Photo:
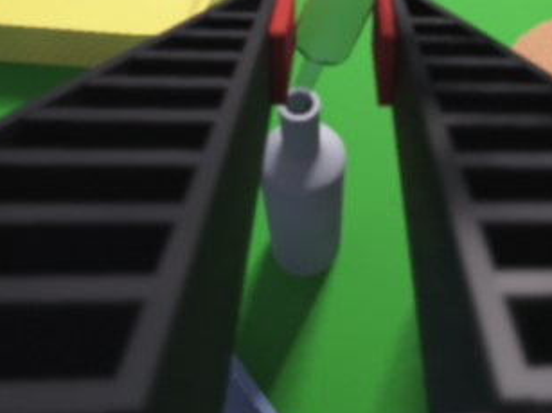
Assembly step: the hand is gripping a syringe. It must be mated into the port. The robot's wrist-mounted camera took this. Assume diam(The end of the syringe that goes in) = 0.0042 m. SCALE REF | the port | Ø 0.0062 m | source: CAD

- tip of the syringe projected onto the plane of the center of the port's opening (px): (296, 115)
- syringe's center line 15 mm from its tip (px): (316, 56)
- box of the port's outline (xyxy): [284, 92, 313, 115]
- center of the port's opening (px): (299, 103)
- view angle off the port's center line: 36.3 degrees
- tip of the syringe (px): (295, 105)

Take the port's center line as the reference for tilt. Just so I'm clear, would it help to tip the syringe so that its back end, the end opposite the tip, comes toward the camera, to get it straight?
Yes

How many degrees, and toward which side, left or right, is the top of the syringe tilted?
17.2 degrees, right

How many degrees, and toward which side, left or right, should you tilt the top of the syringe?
17.2 degrees, left

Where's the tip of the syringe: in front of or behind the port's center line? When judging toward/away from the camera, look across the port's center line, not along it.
in front
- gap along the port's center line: 3.4 mm

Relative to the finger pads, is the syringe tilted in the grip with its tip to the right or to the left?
left
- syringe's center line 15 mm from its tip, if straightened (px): (292, 58)
